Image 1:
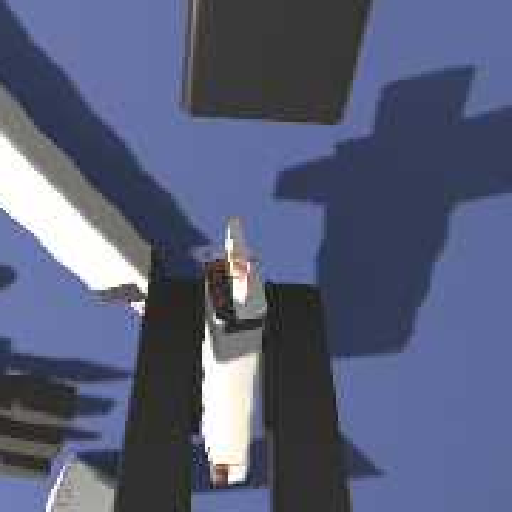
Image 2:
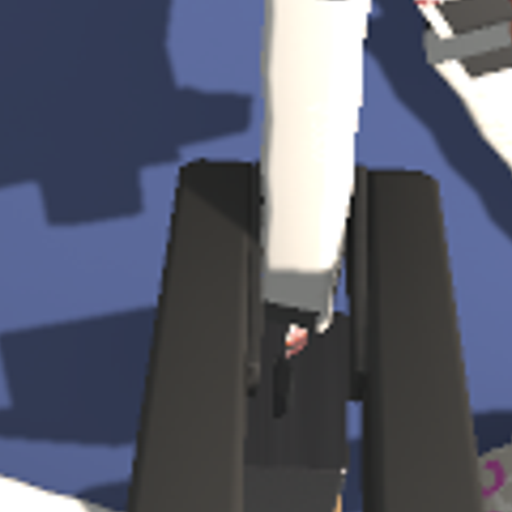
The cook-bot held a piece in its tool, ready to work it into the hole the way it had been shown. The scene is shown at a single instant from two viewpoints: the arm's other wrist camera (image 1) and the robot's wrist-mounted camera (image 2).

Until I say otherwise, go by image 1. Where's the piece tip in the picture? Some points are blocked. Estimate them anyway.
(237, 237)
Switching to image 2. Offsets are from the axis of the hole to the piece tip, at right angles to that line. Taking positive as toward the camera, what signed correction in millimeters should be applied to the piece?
-4.4 mm
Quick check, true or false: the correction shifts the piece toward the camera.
False
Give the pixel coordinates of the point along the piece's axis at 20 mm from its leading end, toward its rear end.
(307, 212)
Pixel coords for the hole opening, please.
(283, 387)
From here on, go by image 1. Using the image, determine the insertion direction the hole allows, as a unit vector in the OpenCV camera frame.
[0.11, -0.68, -0.73]
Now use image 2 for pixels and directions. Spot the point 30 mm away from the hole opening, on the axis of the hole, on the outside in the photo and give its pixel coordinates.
(307, 248)
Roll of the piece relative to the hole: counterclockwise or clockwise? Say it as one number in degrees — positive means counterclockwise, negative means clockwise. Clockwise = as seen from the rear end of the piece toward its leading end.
-12
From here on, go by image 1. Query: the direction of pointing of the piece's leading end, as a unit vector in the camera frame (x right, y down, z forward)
[0.05, -0.68, -0.73]
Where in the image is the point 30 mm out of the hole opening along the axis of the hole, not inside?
(232, 236)
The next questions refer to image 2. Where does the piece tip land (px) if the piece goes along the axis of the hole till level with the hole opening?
(283, 426)
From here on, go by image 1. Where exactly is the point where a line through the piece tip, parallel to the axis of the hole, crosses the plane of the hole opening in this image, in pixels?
(261, 80)
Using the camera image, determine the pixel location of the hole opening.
(261, 43)
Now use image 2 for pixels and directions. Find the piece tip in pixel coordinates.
(301, 326)
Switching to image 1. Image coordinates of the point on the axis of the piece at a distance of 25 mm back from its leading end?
(231, 350)
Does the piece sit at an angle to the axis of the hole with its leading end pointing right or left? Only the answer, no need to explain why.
left
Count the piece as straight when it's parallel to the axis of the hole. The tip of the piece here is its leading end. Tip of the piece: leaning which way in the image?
Left
